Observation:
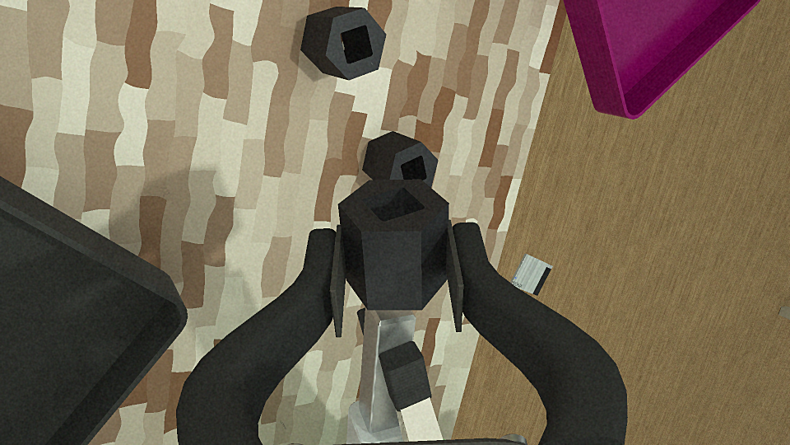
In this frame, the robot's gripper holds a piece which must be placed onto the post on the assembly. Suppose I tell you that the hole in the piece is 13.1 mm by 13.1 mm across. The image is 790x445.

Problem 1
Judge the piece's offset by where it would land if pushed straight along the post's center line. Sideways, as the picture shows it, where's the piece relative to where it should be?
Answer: Too far right
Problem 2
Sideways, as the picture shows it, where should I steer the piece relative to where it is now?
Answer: Further left
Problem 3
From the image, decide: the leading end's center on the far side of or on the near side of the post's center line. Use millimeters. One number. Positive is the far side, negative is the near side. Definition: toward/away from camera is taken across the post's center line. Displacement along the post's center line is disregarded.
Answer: -2
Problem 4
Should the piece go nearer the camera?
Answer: No
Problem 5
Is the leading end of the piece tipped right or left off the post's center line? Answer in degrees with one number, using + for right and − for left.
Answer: 6.3
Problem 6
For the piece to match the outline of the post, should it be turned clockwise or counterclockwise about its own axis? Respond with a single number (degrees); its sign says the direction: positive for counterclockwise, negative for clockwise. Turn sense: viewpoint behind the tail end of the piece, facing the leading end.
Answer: -6.9
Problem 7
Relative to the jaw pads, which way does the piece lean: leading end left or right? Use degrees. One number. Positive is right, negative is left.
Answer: 0.0
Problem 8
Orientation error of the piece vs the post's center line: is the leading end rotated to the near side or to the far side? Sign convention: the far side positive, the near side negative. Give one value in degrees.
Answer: 4.1
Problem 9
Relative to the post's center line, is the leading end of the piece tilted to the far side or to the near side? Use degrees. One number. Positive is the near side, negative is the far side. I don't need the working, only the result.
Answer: -4.1
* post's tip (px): [390, 306]
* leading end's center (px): [396, 280]
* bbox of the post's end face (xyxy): [369, 293, 413, 320]
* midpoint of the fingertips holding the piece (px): [394, 244]
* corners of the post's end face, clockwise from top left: [369, 299], [400, 293], [413, 314], [380, 320]
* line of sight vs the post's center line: 51.1°
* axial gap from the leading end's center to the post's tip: 11 mm
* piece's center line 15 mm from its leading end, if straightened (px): [400, 238]
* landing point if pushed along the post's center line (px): [393, 310]
